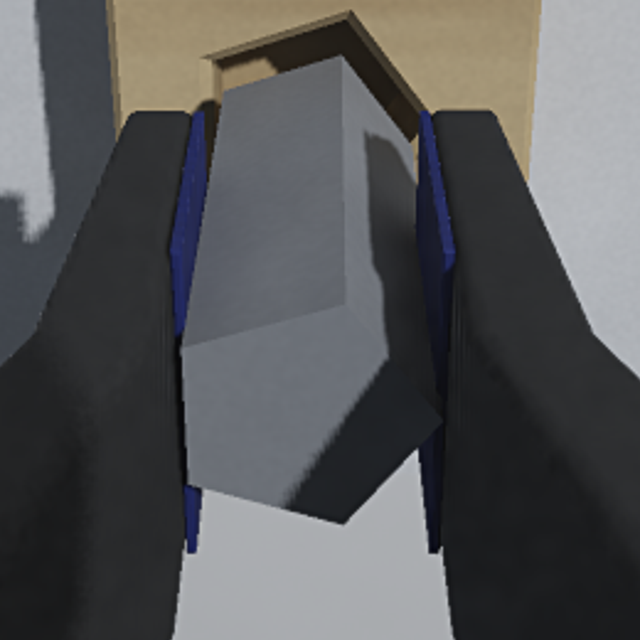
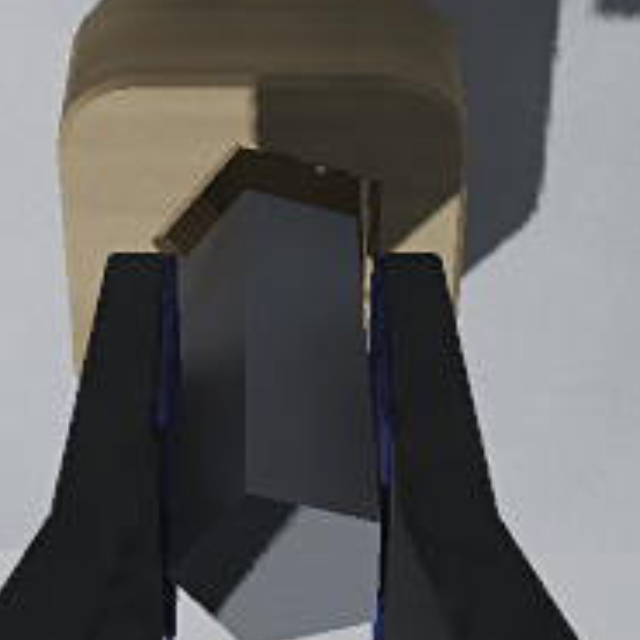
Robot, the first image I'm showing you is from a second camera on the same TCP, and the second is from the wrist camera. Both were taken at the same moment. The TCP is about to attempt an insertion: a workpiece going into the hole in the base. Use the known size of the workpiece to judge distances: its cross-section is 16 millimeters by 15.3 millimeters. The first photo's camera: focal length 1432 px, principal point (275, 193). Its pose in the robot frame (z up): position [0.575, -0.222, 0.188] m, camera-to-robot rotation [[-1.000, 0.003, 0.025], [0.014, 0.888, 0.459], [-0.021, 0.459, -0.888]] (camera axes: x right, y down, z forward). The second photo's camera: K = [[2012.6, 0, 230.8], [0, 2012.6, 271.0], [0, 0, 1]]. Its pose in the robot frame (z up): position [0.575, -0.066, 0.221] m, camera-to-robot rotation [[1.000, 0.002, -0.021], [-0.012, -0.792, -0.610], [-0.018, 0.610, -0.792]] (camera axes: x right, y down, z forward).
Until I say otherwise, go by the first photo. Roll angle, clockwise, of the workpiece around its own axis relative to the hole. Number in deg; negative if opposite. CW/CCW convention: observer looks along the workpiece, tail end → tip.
0
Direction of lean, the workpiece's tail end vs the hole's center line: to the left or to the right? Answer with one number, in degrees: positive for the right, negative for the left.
-1
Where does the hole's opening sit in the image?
(309, 129)
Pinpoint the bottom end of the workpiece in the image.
(308, 146)
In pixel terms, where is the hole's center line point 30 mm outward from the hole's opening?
(309, 322)
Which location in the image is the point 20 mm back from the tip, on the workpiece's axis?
(304, 272)
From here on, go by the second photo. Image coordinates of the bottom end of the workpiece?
(276, 264)
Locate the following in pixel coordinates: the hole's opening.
(276, 241)
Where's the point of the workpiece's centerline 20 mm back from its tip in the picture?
(280, 418)
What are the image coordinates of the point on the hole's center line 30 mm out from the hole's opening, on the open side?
(276, 477)
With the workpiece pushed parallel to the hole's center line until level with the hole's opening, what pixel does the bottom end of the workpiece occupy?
(276, 241)
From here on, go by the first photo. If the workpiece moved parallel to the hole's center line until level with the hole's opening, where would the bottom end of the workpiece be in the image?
(308, 129)
